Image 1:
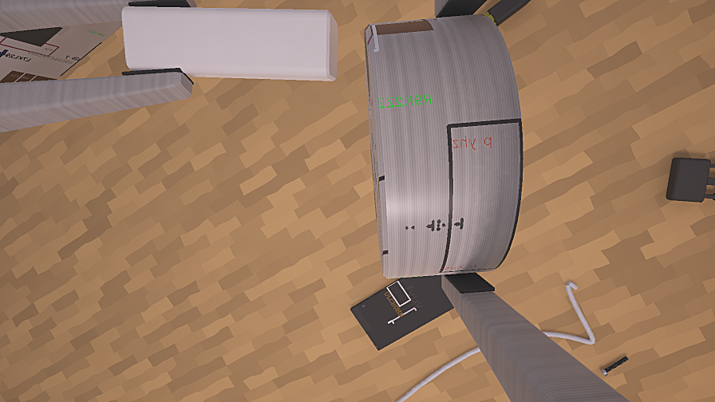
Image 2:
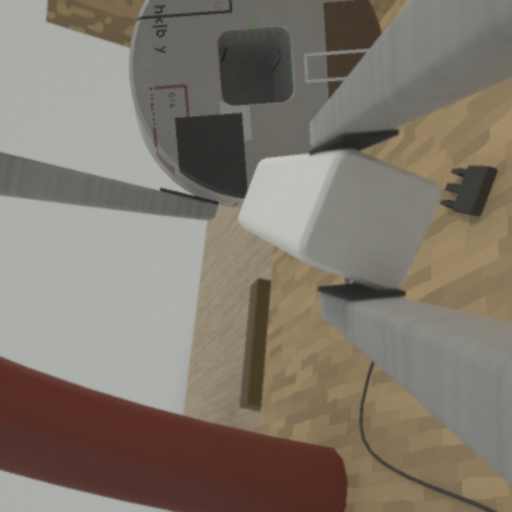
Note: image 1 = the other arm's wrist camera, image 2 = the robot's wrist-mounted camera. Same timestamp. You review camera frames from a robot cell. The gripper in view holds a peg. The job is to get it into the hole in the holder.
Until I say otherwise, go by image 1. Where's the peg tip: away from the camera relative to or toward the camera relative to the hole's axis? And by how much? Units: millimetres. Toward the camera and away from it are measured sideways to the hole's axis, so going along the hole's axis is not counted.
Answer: Away, 18.5 mm

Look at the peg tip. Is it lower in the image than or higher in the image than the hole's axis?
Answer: Higher

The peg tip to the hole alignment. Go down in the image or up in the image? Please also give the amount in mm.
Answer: Down, 32.3 mm

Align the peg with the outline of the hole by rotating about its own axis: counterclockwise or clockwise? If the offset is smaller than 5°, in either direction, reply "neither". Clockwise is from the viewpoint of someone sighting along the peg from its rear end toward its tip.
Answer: Counterclockwise

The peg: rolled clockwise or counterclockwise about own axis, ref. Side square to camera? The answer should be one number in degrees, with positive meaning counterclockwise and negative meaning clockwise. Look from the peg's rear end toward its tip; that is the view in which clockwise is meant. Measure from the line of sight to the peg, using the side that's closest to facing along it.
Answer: 9

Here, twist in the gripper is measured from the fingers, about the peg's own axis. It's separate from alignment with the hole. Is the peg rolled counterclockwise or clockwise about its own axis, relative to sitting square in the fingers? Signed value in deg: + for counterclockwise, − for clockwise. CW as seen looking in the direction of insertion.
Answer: -25

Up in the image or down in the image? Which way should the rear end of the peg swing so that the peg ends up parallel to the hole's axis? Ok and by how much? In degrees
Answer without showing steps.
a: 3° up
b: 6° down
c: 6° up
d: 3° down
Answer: b

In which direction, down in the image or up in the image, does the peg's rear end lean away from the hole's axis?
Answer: Up

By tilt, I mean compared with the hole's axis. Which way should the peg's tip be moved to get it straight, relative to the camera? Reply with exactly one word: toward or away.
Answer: away

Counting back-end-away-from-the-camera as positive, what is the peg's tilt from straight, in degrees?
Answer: 4 degrees
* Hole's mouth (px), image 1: (373, 156)
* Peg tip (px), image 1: (333, 48)
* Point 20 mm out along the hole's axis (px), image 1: (304, 162)
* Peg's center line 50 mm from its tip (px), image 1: (179, 44)
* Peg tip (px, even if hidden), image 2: (281, 202)
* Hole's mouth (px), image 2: (256, 66)
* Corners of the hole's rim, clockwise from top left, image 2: (217, 30), (290, 25), (294, 100), (222, 106)
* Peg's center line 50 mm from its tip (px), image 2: (344, 217)
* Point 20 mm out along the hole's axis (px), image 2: (269, 39)
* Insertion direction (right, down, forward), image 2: [-0.04, -0.10, 0.99]
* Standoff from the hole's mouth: 9.5 mm
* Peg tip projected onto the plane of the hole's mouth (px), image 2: (274, 205)
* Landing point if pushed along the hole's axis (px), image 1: (364, 45)
